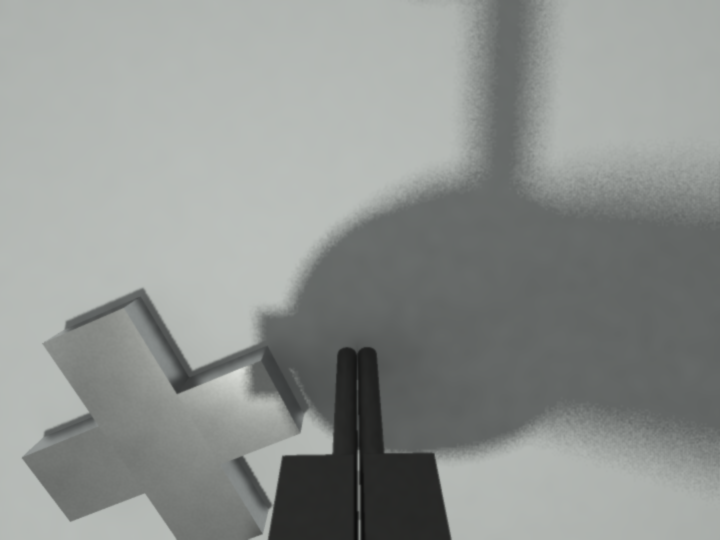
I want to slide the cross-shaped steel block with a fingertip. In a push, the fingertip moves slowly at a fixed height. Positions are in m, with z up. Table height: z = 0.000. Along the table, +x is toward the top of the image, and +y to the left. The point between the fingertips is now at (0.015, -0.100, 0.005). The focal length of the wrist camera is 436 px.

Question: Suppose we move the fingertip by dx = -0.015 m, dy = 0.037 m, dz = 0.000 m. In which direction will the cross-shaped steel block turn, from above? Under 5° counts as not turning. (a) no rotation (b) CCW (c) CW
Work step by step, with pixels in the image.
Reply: The push goes from (357, 363) to (246, 405).
In the image, it goes mostly left.
The center of mass is at (167, 435).
The push's line passes through the center of mass.
Pushing left, through the center of mass, slides it with almost no turn.
Answer: a
